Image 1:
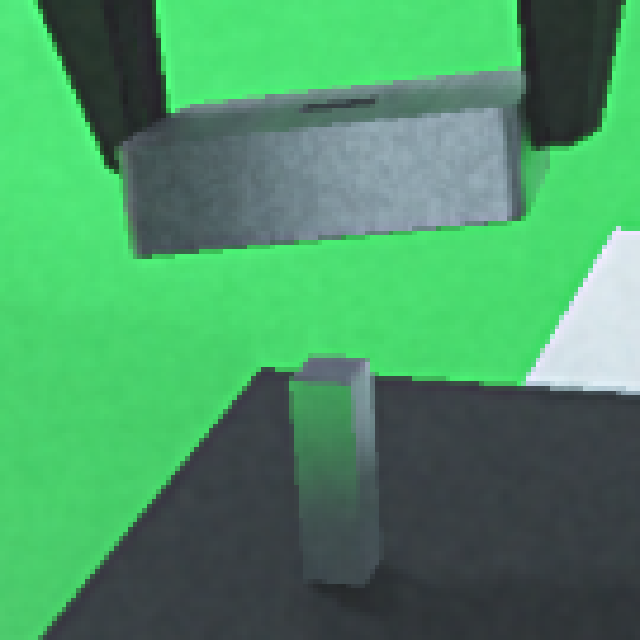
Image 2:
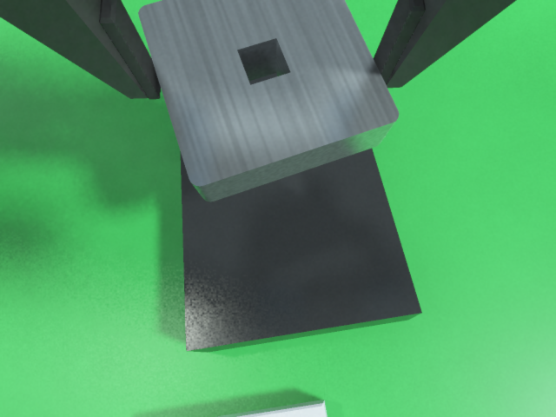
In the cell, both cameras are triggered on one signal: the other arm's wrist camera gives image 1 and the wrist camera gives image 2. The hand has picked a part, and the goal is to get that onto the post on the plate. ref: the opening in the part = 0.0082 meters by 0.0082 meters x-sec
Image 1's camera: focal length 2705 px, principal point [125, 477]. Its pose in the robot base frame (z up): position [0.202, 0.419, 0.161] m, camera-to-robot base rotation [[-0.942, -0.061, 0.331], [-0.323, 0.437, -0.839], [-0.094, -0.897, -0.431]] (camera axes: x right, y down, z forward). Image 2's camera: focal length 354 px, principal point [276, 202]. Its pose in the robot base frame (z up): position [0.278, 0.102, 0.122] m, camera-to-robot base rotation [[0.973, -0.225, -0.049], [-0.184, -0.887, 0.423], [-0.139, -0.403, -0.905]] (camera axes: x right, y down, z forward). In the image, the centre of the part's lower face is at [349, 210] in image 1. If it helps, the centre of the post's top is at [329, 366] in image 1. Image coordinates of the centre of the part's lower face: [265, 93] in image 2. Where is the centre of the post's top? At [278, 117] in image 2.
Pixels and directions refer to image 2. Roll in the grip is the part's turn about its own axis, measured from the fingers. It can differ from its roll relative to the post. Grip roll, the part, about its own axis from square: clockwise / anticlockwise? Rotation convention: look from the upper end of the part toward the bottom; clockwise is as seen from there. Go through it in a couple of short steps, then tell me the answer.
Across its bottom, its midline runs from [178, 120] to [348, 67]
Square in the fingers, that would run from [174, 97] to [354, 89]
So it's rolled about 17° anticlockwise
So: Anticlockwise
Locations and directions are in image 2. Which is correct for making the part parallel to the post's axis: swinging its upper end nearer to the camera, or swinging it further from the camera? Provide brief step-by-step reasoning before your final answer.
Bottom at [265, 93]
10 mm back along its center line: [263, 65]
If it were straight, that would be at [256, 58]
The difference has a component of 7.2 px nearer to the camera
At about 3.73 px/mm, that's 7.2 / 3.73 = 1.9 mm
Its upper end leans asin(1.9 / 10) = 11° that way, so its bottom points further from the camera
So: Further
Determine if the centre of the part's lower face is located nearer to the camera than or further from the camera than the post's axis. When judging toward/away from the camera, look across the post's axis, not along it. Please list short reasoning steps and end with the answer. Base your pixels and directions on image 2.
Image 2: bottom at [265, 93], post at [278, 117]
Image 1: bottom at [349, 210], post at [329, 366]
Let g be the gap along the axis, d the offset away from image 2's camera, and s the offset to the right in image 2
s ≈ -1.8 mm
In image 2 it looks 5.7 mm out along the axis: 0.62 g + 0.79 d + 0.01 s = 5.7
In image 1 it looks 16.6 mm out along the axis: 0.92 g - 0.38 d + 0.11 s = 16.6
Solving: g = 16.0 mm, d = -5.4 mm
So: Nearer
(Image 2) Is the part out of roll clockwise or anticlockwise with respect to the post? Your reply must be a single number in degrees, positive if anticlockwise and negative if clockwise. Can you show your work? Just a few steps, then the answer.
Across its bottom, its midline runs from [178, 120] to [348, 67]
Matched to the post, that would run from [175, 105] to [353, 81]
So it's rolled about 11° anticlockwise
So: 11
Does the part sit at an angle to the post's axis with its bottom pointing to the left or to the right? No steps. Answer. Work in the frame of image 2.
Left
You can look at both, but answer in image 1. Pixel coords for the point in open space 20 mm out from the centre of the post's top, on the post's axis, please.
[318, 192]
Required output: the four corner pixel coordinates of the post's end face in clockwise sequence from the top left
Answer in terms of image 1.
[311, 354], [364, 357], [348, 379], [294, 376]
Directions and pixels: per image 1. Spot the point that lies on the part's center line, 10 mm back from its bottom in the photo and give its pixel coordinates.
[339, 117]
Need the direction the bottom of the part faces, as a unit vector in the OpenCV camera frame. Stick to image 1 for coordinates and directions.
[0.13, 0.97, 0.22]
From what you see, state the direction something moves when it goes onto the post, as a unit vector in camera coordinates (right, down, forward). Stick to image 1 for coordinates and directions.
[0.09, 0.90, 0.43]
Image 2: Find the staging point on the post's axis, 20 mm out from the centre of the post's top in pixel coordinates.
[266, 60]
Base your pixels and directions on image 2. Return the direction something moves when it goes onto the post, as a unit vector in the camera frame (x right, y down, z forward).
[0.14, 0.40, 0.90]
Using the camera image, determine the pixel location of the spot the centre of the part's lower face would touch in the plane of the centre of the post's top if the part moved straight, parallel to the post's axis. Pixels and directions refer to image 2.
[275, 134]
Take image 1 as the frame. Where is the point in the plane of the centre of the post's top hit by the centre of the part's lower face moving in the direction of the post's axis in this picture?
[358, 348]
